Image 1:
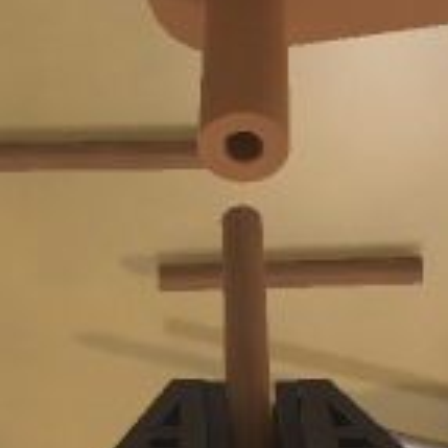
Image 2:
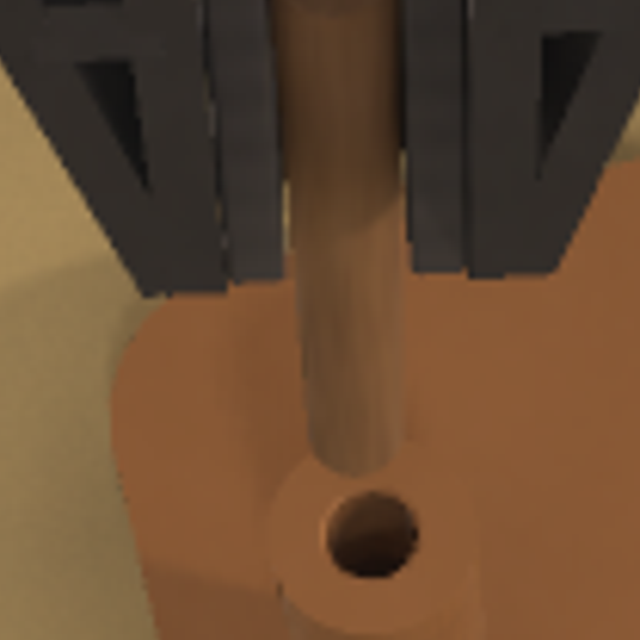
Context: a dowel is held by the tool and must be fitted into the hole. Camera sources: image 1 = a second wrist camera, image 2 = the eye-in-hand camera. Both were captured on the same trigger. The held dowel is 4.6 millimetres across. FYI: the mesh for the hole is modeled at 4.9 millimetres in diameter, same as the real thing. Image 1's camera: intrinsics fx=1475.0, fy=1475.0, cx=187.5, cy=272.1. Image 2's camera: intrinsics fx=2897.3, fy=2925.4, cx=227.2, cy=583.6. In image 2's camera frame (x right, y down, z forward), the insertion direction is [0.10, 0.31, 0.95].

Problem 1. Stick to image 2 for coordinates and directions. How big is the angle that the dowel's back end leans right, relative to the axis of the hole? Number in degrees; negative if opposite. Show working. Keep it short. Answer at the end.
Tip at (355, 432)
30 mm back along its center line: (341, 155)
If it were straight, that would be at (310, 153)
The difference has a component of 30.9 px right
At about 25.66 px/mm, that's 30.9 / 25.66 = 1.2 mm
Its back end leans asin(1.2 / 30) = 2° that way, so its tip points left
So: 2
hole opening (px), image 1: (243, 148)
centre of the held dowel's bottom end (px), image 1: (241, 220)
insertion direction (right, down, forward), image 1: [0.04, -0.72, 0.70]
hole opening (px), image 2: (371, 533)
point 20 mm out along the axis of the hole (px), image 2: (348, 392)
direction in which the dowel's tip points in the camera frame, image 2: [0.06, 0.31, 0.95]
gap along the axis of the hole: 13.2 mm
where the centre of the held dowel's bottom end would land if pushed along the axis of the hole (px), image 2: (370, 522)
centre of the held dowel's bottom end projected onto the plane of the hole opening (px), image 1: (243, 144)
